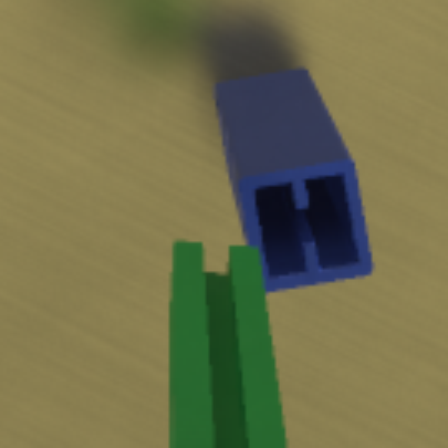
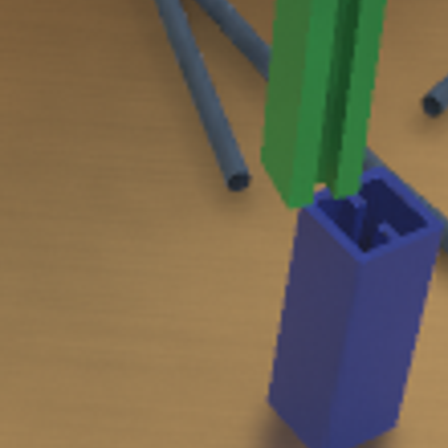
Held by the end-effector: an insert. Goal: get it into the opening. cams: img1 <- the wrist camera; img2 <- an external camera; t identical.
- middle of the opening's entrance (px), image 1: (305,226)
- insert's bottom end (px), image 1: (213,285)
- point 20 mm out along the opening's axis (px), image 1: (328,287)
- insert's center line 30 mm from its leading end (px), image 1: (221,403)
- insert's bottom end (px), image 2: (309,177)
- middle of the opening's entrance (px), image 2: (371,213)
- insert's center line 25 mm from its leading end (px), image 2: (325,42)
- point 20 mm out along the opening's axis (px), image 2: (392,111)
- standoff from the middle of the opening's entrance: 13.5 mm
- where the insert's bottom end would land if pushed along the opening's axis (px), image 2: (297,244)
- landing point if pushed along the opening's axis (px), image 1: (205,244)

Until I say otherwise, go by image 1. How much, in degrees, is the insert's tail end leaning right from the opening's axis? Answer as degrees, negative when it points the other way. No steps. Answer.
-2.8

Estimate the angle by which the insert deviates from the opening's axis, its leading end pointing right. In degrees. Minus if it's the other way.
2.8

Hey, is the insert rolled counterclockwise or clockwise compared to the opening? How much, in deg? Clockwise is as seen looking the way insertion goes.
clockwise, 13.4°

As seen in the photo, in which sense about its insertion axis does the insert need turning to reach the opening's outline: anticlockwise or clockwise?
anticlockwise
